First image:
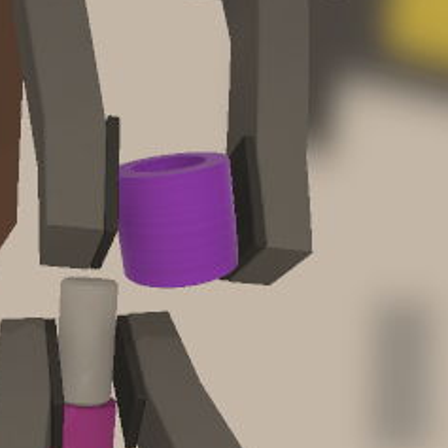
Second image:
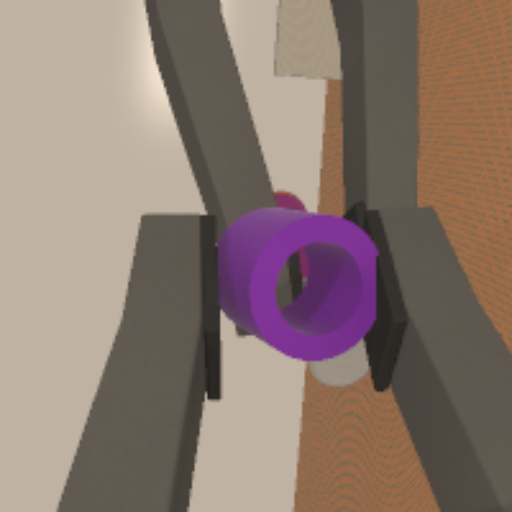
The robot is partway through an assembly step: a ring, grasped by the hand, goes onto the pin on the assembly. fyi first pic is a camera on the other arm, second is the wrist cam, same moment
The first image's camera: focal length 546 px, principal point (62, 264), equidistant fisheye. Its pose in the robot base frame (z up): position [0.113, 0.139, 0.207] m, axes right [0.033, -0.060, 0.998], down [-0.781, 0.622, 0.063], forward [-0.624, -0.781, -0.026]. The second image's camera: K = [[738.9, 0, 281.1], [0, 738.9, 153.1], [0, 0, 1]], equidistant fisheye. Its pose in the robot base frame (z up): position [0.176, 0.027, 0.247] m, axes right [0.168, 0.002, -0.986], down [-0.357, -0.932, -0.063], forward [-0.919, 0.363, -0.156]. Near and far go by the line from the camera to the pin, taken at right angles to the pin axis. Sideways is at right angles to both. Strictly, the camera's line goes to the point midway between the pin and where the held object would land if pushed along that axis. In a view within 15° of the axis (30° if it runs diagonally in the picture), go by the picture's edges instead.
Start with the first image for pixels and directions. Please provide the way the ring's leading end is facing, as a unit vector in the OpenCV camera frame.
[0.18, 0.93, 0.31]
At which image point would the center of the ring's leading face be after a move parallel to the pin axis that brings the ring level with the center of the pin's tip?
(179, 292)
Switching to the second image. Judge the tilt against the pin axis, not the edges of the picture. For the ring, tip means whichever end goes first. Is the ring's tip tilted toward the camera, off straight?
No.
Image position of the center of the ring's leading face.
(271, 271)
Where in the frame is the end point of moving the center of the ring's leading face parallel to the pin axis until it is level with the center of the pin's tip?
(267, 259)
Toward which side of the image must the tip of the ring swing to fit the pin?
Right
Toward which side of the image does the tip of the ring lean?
Left
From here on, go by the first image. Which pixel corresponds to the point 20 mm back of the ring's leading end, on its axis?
(168, 166)
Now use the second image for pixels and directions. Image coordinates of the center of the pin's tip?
(343, 360)
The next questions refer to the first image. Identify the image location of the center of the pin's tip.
(89, 279)
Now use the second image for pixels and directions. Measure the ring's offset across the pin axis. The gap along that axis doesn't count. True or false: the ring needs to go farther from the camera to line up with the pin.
True
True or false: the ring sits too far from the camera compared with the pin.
False
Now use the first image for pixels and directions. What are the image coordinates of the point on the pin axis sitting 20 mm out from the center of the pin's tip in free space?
(94, 194)
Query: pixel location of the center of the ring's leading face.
(181, 265)
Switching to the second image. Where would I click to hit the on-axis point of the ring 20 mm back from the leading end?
(318, 288)
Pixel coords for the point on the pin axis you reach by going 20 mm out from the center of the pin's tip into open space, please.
(367, 415)
